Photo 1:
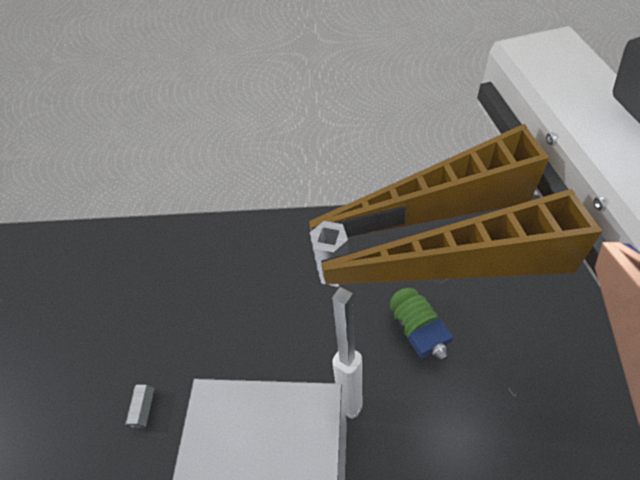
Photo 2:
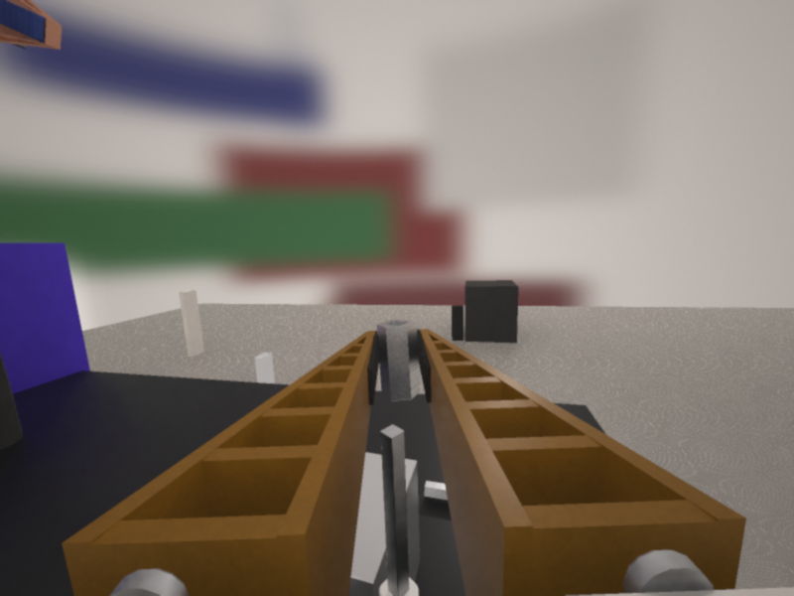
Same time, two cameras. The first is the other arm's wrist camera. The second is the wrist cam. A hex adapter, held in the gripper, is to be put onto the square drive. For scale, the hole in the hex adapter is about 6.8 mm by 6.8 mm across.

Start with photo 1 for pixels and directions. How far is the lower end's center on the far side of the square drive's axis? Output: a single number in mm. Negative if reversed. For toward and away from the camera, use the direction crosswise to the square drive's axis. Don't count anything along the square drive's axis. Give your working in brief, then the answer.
Photo 1: lower end at [334, 272], square drive at [342, 295]
Photo 2: lower end at [401, 393], square drive at [392, 431]
Let g be the gap along the axis, d the offset away from photo 1's camera, and s the offset to the right in photo 1
s ≈ -2.5 mm
In photo 1 it looks 9.6 mm out along the axis: 0.49 g + 0.87 d + 0.01 s = 9.6
In photo 2 it looks 12.5 mm out along the axis: 0.85 g - 0.11 d - 0.51 s = 12.5
Solving: g = 13.6 mm, d = 3.4 mm
Answer: 3.4
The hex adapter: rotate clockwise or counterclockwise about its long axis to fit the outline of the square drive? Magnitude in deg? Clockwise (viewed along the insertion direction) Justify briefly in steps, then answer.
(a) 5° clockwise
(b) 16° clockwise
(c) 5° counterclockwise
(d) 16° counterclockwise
Across its lower end, its midline runs from [318, 269] to [350, 275]
Matched to the square drive, that would run from [320, 265] to [348, 279]
So it's rolled about 16° counterclockwise
Answer: b
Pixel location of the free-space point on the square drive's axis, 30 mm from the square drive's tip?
[339, 255]
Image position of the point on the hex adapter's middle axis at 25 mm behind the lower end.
[328, 237]
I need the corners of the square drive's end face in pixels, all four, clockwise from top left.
[339, 286], [352, 293], [344, 304], [331, 298]
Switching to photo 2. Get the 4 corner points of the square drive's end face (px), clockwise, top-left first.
[379, 431], [392, 424], [404, 430], [391, 438]
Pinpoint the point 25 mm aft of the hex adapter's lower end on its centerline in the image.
[396, 325]
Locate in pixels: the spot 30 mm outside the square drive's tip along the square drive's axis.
[389, 352]
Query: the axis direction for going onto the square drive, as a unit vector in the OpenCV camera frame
[0.03, 0.99, 0.16]
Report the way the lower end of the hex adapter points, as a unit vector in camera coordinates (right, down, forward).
[0.07, 0.99, 0.13]
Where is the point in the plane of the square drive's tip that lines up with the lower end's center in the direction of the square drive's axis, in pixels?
[402, 427]
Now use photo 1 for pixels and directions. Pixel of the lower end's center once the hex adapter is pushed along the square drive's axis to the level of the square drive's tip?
[335, 289]
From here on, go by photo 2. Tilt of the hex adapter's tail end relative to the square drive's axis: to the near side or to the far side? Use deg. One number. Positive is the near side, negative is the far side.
-2
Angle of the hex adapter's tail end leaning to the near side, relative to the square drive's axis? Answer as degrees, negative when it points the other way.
-2
